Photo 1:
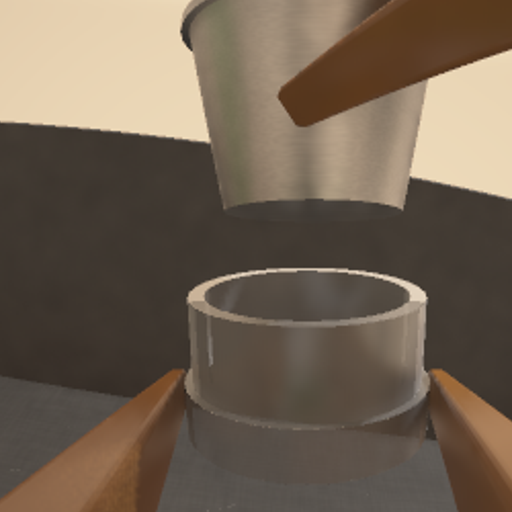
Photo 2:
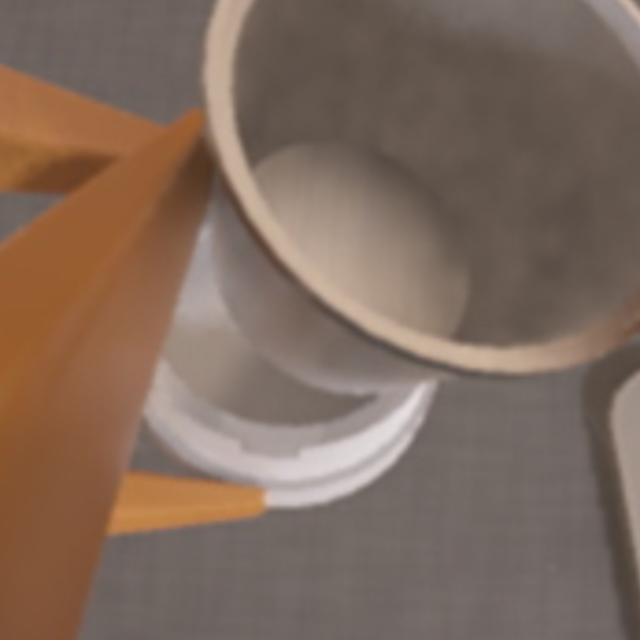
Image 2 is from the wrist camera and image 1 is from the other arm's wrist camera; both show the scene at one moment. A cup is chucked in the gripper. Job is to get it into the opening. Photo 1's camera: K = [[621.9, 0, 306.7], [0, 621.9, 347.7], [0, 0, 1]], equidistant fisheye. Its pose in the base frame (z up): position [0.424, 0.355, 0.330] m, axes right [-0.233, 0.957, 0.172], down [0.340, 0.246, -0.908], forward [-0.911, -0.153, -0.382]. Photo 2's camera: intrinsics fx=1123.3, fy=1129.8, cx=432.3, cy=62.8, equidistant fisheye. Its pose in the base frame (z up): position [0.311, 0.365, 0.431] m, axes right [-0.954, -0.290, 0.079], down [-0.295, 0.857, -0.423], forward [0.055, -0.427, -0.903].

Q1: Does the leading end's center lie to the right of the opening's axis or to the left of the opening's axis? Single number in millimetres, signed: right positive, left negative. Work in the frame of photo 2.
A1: 6.3
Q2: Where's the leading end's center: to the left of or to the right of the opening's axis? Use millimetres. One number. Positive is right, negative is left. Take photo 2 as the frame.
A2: 6.3
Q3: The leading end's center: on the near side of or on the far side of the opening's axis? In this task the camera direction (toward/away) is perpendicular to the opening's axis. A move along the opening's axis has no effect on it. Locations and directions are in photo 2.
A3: Near side
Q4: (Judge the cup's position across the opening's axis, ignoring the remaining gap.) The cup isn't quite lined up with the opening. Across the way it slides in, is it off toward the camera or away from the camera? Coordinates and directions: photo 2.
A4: toward
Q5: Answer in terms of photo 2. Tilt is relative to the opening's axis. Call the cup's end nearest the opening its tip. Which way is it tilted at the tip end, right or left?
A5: left
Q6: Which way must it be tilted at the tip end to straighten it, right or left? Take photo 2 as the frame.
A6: right
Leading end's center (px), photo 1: (313, 212)
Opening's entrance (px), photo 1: (307, 291)
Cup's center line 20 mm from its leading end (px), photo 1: (313, 100)
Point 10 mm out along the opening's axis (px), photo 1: (307, 232)
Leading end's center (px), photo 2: (346, 259)
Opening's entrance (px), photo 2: (286, 289)
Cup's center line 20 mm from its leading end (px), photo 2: (414, 179)
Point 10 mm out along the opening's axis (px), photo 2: (290, 254)
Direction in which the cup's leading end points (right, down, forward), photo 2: [-0.38, 0.52, 0.76]
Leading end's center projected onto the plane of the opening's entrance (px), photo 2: (337, 303)
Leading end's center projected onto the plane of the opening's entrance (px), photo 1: (313, 283)
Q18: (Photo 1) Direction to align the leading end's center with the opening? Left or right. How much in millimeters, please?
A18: 1.0 mm left
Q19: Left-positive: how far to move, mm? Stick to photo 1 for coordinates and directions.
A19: 1.0 mm
